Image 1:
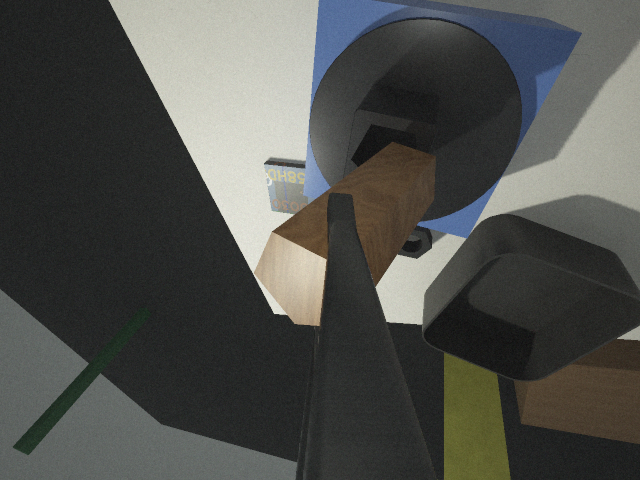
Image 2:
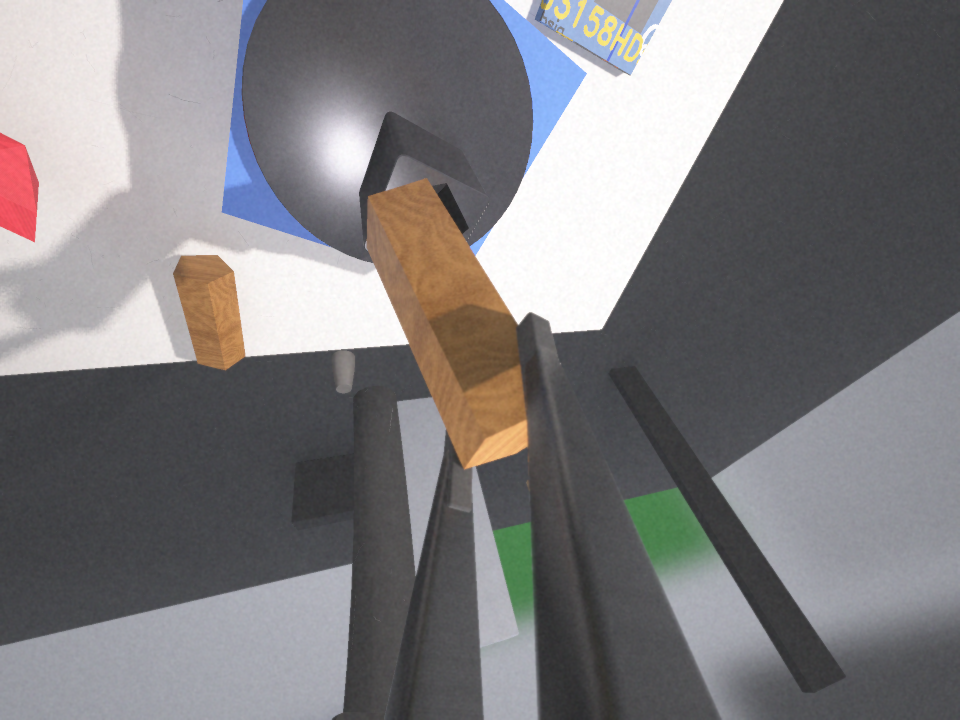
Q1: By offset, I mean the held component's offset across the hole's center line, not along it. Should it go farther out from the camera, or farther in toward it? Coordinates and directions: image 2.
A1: Farther out from the camera, 9.6 mm.
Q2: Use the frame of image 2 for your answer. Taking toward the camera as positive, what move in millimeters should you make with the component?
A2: -9.6 mm
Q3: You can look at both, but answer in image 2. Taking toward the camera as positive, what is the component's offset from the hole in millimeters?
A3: 9.6 mm
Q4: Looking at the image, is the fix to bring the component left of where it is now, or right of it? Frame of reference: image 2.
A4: The fix is to bring it right.
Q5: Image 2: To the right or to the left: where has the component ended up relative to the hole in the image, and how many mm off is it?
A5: To the left, 7.7 mm
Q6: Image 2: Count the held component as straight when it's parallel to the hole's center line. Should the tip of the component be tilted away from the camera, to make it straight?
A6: Yes
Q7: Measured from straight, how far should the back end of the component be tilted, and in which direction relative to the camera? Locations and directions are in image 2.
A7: 12°, toward the camera
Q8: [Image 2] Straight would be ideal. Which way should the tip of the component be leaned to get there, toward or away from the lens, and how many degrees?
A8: Away from the lens, 12°
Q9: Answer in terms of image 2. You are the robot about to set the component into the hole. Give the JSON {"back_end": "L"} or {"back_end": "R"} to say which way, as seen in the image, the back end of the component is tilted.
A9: {"back_end": "R"}
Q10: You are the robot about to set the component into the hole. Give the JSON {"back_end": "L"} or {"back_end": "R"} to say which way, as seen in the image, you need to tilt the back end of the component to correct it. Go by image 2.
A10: {"back_end": "L"}
